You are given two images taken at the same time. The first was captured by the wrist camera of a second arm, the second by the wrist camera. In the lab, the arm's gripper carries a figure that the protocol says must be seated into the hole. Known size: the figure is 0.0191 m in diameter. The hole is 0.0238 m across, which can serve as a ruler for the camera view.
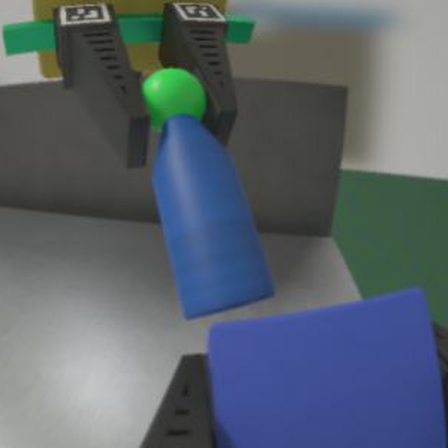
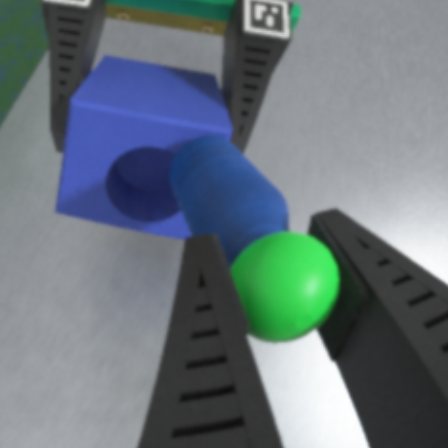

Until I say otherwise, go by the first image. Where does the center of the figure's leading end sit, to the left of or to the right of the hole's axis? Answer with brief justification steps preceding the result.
Leading end at (230, 309), hole at (285, 326)
Gap along the axis ≈ 4.0 mm
Pushed straight in, it lands at (232, 328)
Its miss has a component of 52.7 px to the left
Scale that way ≈ 4.66 px/mm
Offset = 52.7 / 4.66 = 11.3 mm
Final answer: left

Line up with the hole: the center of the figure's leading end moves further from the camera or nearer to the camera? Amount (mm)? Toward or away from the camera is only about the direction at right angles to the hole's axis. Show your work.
The first image: leading end at (230, 309), hole at (285, 326)
The second image: leading end at (205, 170), hole at (148, 186)
Let g be the gap along the axis, d the offset away from the first image's camera, and s the offset to the right in the first image
s ≈ -11.3 mm
In the first image it looks 5.4 mm out along the axis: 0.99 g - 0.11 d - 0.01 s = 5.4
In the second image it looks -5.7 mm out along the axis: 0.49 g + 0.85 d - 0.21 s = -5.7
Solving: g = 4.0 mm, d = -11.8 mm
Final answer: 11.8 mm further

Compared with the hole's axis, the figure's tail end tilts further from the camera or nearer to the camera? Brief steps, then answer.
Leading end at (230, 309)
50 mm back along its center line: (174, 108)
If it were straight, that would be at (205, 121)
The difference has a component of 22.4 px nearer to the camera
At about 2.65 px/mm, that's 22.4 / 2.65 = 8.5 mm
Its tail end leans asin(8.5 / 50) = 10° that way, so its leading end points further from the camera
Final answer: nearer
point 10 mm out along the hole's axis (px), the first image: (279, 285)
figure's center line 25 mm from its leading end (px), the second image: (233, 212)
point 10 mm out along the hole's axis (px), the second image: (145, 205)
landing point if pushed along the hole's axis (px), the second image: (204, 163)

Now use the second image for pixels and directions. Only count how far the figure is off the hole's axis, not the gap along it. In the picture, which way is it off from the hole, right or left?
right

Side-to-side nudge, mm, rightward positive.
-14.8 mm

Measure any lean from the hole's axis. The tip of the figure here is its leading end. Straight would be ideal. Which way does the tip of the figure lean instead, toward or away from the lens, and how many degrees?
Away from the lens, 6°

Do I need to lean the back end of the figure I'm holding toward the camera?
No.
